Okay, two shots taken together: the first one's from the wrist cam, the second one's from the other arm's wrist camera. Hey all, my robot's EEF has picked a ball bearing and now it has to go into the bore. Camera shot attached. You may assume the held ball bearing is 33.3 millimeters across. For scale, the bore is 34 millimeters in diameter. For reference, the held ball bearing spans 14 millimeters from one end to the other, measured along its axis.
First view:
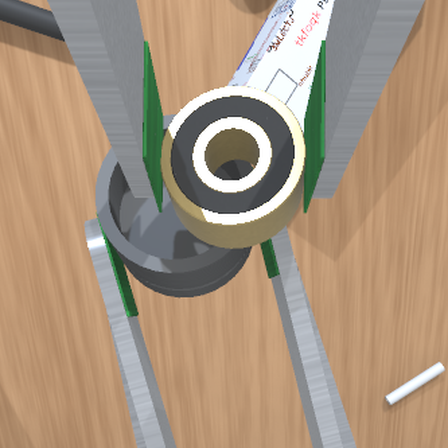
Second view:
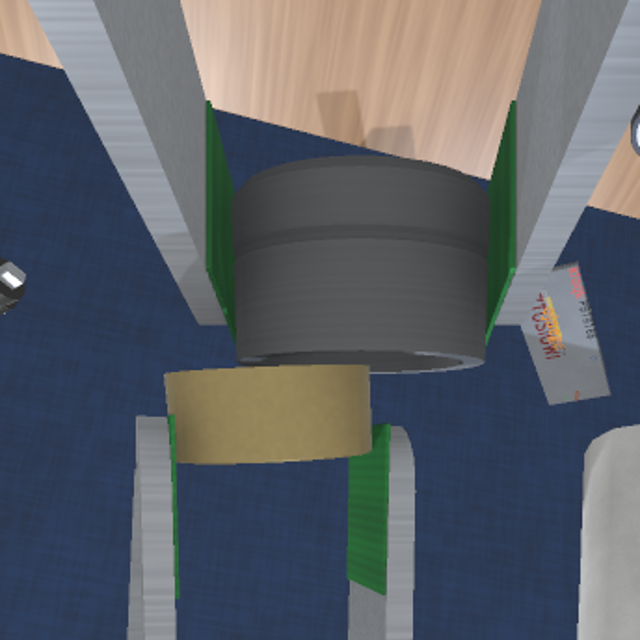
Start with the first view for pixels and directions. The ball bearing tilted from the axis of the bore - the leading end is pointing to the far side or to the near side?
near side
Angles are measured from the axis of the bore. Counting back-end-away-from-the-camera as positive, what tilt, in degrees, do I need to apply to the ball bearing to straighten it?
-2.8 degrees
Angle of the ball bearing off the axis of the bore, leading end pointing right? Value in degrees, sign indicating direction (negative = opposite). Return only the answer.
2.6
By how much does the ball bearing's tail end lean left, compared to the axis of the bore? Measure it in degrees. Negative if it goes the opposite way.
2.6
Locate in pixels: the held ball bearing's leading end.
(236, 183)
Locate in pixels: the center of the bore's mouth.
(175, 193)
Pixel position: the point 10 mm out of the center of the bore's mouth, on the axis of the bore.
(169, 174)
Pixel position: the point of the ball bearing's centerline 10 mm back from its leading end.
(233, 162)
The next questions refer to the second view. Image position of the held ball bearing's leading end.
(267, 370)
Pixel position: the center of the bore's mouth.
(360, 363)
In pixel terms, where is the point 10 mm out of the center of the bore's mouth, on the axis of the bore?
(360, 426)
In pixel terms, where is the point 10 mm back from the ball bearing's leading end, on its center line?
(272, 433)
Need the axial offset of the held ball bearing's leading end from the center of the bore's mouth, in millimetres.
1.3 mm
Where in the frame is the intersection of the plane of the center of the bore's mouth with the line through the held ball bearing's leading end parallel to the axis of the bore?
(267, 362)
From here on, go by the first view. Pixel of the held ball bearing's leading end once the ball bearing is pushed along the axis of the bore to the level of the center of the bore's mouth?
(236, 186)
